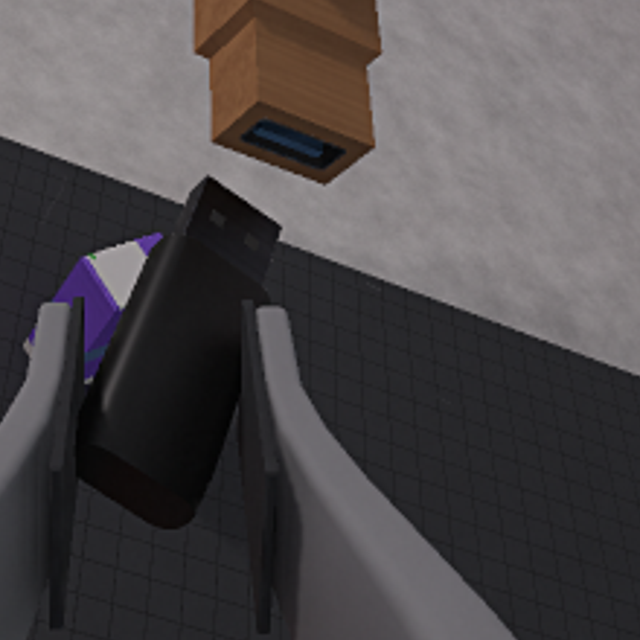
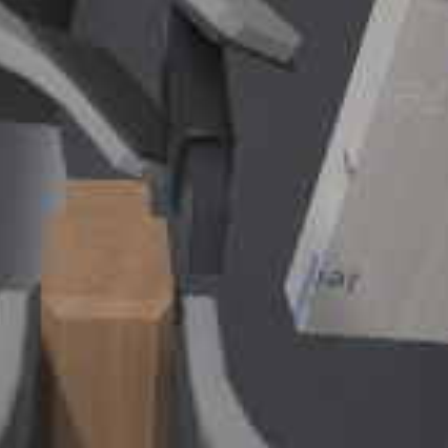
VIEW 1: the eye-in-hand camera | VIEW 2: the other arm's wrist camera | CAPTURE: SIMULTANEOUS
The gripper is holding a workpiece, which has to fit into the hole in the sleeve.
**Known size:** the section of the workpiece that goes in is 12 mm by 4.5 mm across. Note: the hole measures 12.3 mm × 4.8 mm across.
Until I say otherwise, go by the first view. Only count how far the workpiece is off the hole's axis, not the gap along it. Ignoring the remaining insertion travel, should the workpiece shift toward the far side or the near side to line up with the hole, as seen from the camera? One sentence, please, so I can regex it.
It should shift toward the near side.
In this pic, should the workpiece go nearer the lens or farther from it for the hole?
Nearer
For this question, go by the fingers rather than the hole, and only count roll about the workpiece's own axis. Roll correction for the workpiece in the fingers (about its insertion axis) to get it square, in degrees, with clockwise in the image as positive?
-31°
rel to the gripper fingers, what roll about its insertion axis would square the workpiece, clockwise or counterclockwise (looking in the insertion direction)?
counterclockwise
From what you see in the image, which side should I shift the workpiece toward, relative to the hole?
The right
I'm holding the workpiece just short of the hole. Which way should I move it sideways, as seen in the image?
Right.
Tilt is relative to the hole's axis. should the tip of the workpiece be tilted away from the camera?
no
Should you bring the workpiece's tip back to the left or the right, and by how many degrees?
The left, 16°
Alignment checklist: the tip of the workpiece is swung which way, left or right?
right
